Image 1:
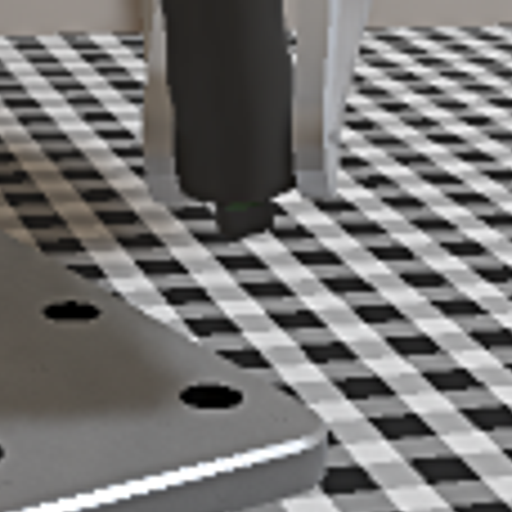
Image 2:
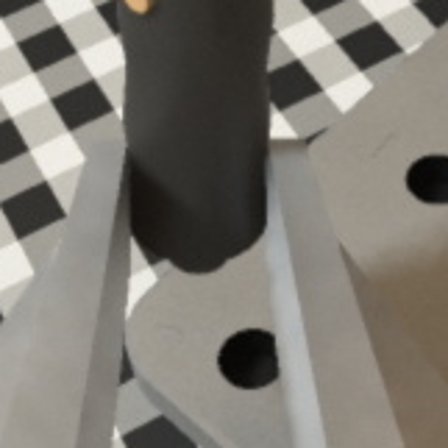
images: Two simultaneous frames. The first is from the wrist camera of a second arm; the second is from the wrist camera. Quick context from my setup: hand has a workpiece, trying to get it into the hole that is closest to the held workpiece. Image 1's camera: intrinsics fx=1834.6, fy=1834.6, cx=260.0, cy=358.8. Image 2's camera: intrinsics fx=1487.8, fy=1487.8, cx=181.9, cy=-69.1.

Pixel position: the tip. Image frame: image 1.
(245, 225)
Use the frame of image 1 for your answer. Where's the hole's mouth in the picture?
(211, 396)
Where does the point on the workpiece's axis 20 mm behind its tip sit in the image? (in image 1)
(232, 93)
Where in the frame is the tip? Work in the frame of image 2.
(198, 250)
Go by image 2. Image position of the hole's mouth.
(251, 358)
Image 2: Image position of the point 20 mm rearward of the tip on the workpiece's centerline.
(197, 133)
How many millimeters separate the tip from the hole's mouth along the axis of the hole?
26.9 mm
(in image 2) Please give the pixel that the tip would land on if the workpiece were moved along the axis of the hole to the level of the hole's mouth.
(224, 364)
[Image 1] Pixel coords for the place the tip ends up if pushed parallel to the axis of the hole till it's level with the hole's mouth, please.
(237, 397)
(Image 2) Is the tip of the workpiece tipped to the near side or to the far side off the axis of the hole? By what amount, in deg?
6° to the near side
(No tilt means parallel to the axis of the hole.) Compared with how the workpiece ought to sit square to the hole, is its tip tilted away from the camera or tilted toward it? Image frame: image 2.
Toward it
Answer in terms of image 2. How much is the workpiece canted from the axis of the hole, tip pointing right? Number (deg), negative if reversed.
-8
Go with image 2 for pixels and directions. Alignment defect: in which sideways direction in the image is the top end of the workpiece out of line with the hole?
Right
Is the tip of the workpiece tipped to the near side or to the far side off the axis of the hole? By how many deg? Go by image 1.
6° to the far side
